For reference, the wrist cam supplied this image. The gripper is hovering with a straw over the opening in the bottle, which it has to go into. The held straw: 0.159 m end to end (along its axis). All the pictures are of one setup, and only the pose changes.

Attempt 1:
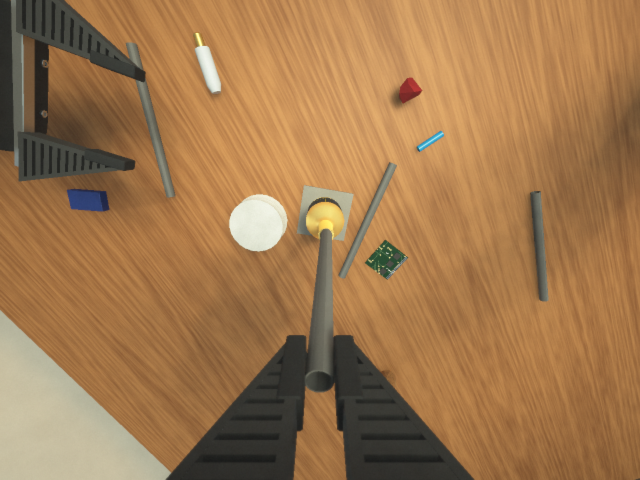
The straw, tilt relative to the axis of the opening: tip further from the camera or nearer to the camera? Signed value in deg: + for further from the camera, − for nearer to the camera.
-1
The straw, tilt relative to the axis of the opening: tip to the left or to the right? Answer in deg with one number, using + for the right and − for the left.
2
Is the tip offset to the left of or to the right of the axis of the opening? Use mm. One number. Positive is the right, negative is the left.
0.3
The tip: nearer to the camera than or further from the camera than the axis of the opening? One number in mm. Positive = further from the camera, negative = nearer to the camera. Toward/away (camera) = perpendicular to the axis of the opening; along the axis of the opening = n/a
-2.9
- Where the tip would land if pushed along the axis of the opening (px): (326, 232)
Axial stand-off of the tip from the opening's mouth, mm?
Unclear from this far: roughly 0 to 14 mm. A closer look would help.

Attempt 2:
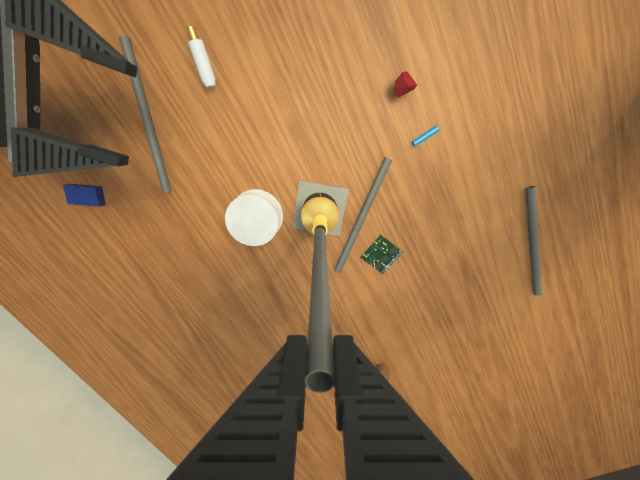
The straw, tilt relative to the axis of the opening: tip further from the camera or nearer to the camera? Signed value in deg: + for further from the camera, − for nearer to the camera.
0
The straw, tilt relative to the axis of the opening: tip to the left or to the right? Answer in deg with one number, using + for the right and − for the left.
0
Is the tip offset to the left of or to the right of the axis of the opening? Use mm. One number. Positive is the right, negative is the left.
0.0
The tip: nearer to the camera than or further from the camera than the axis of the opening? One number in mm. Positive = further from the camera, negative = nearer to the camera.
0.0
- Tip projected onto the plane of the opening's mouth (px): (320, 230)
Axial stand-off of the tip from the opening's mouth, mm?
Unclear from this far: roughly 0 to 17 mm. A closer look would help.

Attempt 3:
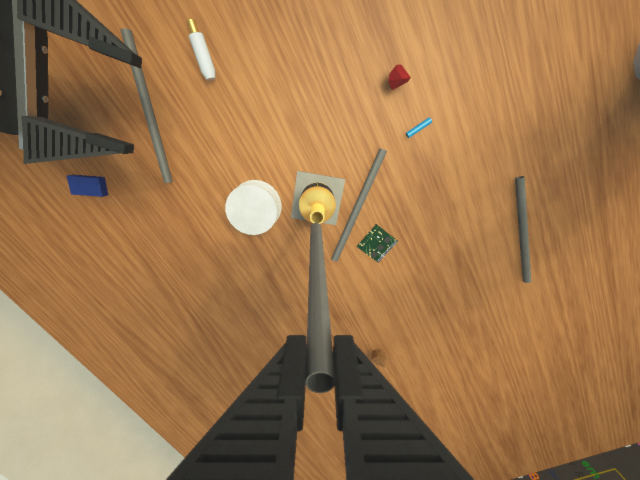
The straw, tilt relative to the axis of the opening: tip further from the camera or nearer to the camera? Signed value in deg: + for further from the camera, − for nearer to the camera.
-1
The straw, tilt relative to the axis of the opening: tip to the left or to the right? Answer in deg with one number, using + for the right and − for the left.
-1
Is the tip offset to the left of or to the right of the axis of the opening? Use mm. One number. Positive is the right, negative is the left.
-1.1
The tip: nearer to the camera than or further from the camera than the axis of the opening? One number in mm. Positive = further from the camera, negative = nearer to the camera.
3.5
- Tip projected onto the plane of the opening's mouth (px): (316, 220)
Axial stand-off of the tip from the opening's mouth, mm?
Unclear from this far: roughly 6 to 32 mm. A closer look would help.

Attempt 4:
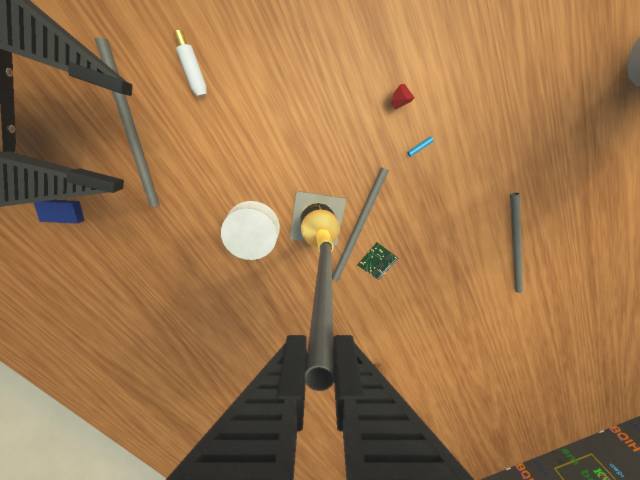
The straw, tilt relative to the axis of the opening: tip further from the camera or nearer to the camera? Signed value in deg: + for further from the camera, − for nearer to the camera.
9
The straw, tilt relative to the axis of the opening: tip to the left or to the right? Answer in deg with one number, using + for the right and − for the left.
5
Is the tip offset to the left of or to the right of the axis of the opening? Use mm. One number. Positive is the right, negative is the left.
-0.4
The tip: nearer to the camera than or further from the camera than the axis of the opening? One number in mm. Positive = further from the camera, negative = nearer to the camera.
-0.1
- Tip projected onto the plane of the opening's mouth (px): (325, 247)
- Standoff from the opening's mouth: 1.7 mm

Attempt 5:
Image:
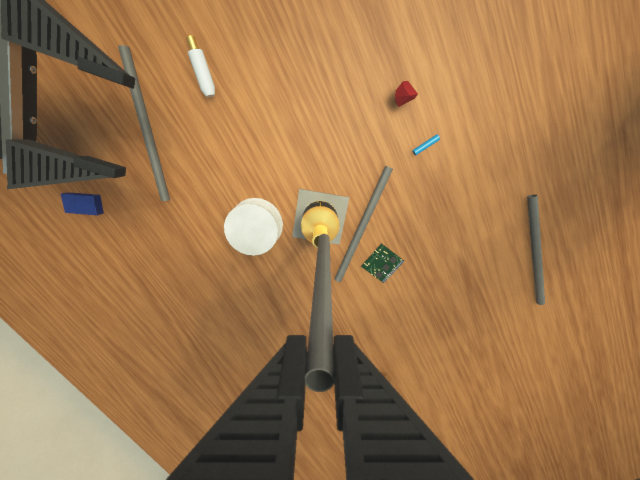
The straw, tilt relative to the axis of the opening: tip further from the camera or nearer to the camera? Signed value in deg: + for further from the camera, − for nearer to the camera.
1
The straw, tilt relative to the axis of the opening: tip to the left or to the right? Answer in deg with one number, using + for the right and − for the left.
1
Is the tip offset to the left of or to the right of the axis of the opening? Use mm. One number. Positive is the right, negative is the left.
3.7
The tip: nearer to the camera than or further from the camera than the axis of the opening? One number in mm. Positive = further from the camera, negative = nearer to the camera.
-2.7
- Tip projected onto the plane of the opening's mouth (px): (324, 238)
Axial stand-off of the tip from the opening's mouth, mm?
Unclear from this far: roughly 0 to 10 mm. A closer look would help.

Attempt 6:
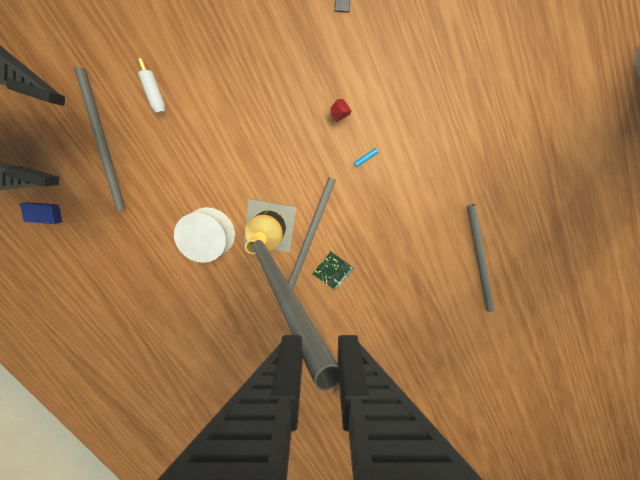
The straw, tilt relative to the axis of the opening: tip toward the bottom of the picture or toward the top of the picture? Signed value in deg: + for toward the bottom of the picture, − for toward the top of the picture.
0
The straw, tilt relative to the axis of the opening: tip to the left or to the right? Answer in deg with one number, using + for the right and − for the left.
-21
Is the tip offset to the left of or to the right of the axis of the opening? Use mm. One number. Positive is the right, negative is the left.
11.3
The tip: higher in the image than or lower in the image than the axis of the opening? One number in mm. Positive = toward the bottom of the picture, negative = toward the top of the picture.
-8.2
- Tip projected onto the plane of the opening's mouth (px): (263, 239)
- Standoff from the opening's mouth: 20.6 mm

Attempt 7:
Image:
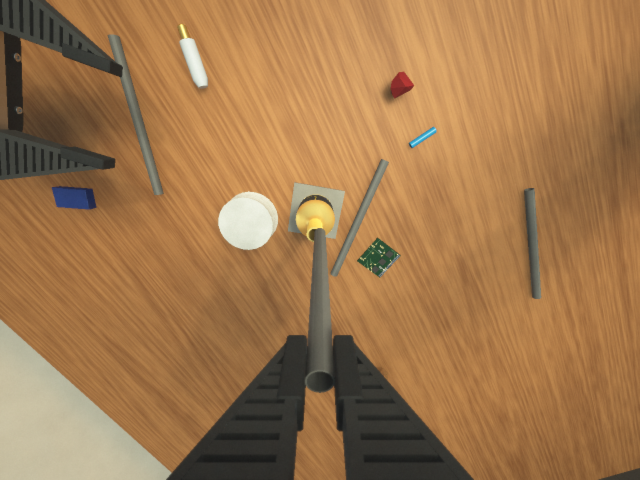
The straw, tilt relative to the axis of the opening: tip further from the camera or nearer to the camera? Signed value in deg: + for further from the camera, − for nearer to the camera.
0
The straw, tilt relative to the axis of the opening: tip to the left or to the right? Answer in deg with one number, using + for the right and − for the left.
0
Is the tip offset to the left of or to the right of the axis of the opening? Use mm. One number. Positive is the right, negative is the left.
4.9
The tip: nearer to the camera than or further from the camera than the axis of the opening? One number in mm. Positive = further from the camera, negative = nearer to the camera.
-1.7
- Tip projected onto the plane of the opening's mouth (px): (320, 233)
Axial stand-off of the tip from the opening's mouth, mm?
Unclear from this far: roughly 0 to 9 mm. A closer look would help.
